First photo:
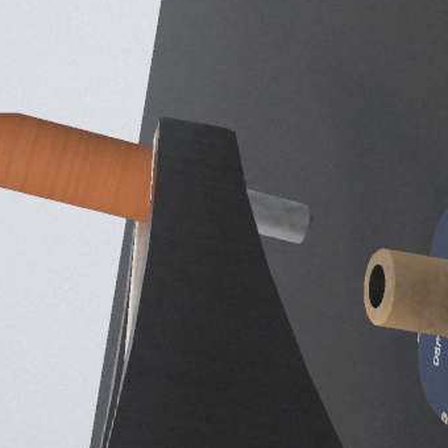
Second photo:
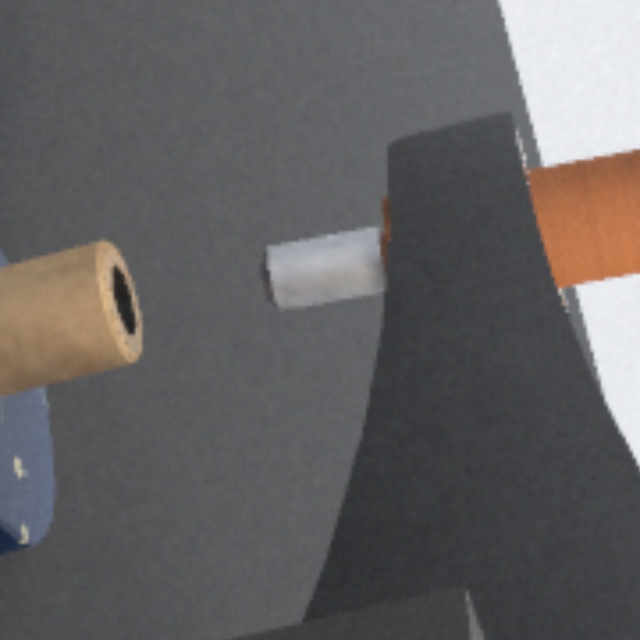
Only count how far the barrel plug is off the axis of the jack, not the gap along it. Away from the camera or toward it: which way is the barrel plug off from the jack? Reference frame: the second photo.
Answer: away
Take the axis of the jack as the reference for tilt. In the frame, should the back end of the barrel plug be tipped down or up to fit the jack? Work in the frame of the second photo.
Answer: up
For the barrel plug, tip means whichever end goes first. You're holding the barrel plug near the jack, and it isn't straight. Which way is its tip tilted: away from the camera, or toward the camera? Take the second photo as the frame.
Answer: toward
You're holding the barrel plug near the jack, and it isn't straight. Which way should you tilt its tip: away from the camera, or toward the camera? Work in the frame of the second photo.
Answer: away
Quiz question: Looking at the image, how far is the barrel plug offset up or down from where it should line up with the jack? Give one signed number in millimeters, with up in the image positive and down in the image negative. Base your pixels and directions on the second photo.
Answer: -1.3 mm
